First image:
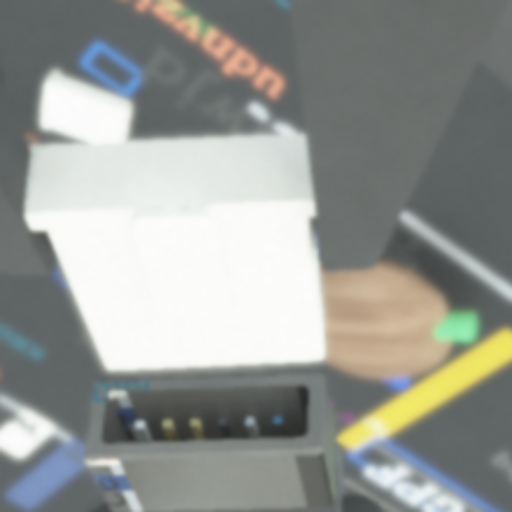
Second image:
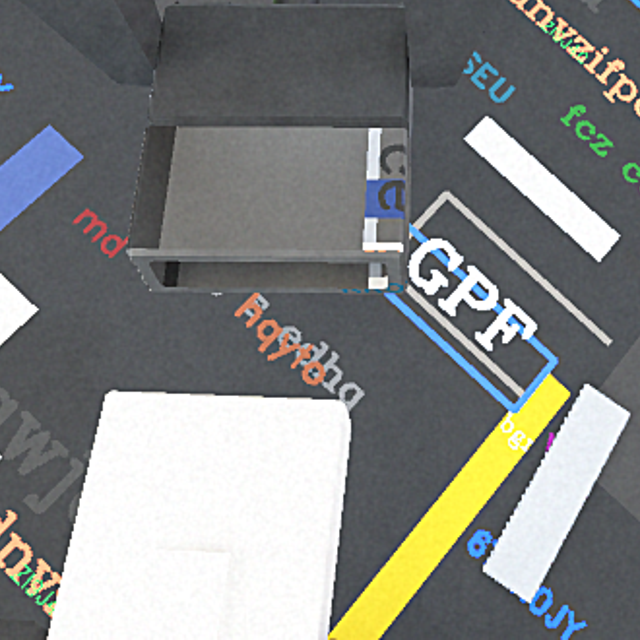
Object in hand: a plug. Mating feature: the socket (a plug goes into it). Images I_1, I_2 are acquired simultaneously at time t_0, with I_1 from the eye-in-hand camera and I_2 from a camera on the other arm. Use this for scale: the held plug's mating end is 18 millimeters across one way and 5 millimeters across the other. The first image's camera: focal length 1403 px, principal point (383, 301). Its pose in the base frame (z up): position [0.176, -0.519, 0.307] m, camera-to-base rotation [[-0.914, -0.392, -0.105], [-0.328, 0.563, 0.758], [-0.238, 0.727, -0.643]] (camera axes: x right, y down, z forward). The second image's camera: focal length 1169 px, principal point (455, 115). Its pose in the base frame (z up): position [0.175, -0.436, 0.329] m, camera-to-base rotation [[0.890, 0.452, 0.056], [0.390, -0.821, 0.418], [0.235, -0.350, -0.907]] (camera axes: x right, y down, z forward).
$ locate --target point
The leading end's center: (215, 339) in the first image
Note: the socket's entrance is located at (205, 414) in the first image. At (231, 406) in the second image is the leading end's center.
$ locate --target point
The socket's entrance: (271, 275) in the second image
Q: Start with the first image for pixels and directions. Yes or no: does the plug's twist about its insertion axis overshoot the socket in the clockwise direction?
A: No
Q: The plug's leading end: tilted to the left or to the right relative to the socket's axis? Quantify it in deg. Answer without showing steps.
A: Left, 0.9 degrees
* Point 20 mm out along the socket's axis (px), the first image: (162, 288)
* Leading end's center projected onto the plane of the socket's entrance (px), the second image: (243, 282)
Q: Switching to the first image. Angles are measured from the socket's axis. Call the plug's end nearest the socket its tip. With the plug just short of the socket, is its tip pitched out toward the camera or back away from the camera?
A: Back away from the camera
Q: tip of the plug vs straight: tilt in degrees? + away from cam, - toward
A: +6.1°
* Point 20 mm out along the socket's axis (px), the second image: (246, 540)
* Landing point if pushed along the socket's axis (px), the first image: (233, 398)
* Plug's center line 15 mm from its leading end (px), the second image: (194, 617)
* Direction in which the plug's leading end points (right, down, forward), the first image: [0.01, 0.47, 0.88]
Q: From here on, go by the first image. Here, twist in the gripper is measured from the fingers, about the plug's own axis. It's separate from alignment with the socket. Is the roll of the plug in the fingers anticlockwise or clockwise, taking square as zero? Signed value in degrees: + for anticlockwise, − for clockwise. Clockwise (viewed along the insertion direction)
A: 2.3
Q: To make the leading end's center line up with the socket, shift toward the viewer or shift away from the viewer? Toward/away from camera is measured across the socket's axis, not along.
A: Toward
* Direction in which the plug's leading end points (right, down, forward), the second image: [0.06, -0.81, 0.58]
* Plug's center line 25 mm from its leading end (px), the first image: (172, 174)
